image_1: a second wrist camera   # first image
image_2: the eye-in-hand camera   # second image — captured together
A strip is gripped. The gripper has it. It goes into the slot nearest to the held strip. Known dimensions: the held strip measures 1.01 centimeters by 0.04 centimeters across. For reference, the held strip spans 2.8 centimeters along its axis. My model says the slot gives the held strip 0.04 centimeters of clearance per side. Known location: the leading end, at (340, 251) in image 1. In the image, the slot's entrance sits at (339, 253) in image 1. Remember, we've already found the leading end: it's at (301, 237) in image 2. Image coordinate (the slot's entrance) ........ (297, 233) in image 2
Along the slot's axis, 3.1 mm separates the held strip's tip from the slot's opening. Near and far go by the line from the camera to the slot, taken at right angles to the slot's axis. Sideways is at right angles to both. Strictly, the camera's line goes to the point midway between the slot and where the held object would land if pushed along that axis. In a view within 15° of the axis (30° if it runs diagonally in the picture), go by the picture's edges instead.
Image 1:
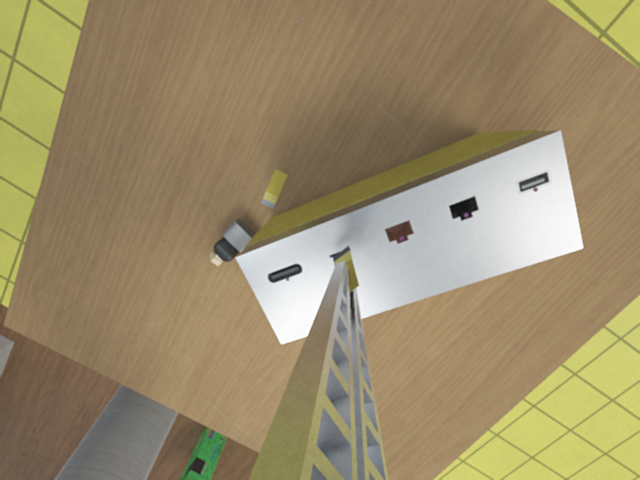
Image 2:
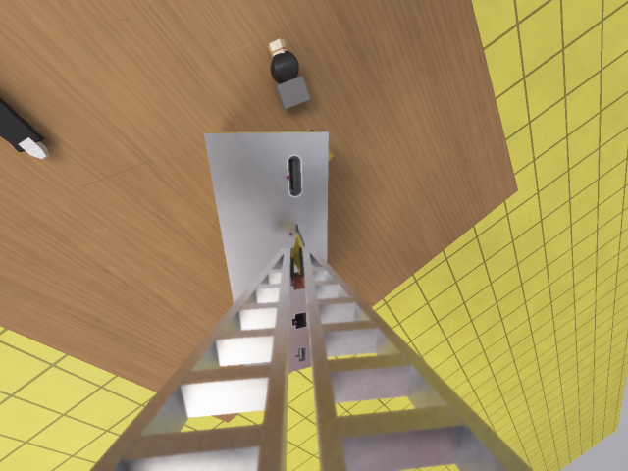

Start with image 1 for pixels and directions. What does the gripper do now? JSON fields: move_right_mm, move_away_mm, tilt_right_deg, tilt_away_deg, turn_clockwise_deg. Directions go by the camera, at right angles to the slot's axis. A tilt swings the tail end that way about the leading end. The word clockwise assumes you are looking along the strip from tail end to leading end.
{"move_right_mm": -0.4, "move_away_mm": 2.0, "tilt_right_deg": -9, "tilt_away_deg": -16, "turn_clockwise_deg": 19}

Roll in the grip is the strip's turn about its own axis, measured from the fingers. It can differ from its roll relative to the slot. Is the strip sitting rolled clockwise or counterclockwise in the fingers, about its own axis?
Counterclockwise
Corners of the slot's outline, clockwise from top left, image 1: (329, 255), (349, 248), (350, 250), (330, 257)
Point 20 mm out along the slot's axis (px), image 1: (339, 269)
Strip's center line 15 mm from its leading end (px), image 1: (345, 271)
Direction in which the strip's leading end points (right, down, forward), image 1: [-0.08, -0.56, 0.82]
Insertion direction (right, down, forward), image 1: [0.08, -0.32, 0.95]
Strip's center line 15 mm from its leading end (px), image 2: (298, 250)
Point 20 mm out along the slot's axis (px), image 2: (306, 248)
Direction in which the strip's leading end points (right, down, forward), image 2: [0.04, -0.42, 0.90]
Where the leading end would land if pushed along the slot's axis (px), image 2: (300, 235)
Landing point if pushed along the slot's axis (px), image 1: (340, 249)

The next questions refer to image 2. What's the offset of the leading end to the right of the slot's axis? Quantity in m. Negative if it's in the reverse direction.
0.0010

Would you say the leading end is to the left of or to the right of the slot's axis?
Right
